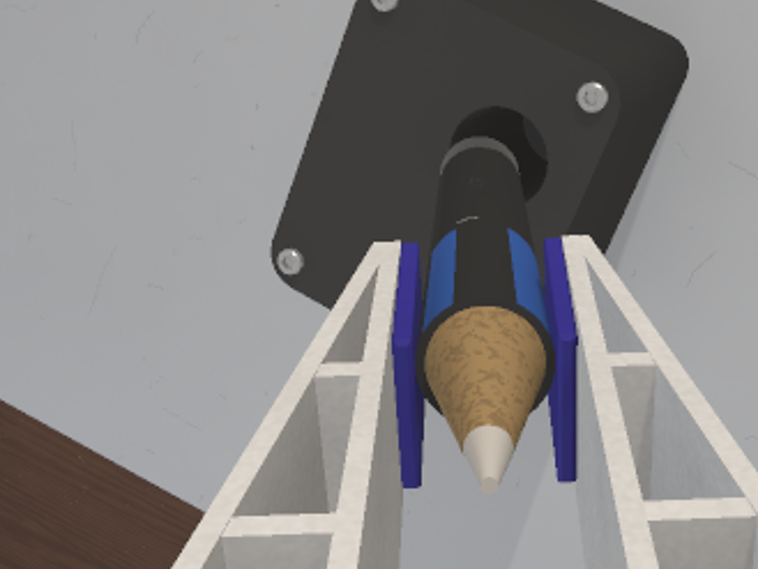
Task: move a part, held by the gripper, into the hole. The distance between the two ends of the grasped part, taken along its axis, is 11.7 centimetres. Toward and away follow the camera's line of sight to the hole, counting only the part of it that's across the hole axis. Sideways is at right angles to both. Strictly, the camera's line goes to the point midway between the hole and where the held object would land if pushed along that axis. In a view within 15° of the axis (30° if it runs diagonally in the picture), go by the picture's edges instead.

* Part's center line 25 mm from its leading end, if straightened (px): [421, 205]
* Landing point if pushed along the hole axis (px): [498, 164]
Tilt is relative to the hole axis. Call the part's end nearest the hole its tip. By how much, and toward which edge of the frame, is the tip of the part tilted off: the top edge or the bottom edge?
10.3° toward the top edge
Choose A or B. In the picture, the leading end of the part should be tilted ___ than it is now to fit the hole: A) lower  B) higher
A
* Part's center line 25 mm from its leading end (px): [480, 206]
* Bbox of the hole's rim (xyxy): [449, 106, 547, 209]
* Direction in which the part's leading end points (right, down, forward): [-0.03, -0.20, 0.98]
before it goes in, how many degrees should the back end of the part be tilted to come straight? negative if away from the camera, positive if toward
-19.0°
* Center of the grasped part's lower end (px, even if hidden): [479, 174]
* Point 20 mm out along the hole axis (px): [456, 180]
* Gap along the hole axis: 9 mm
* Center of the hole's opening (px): [497, 158]
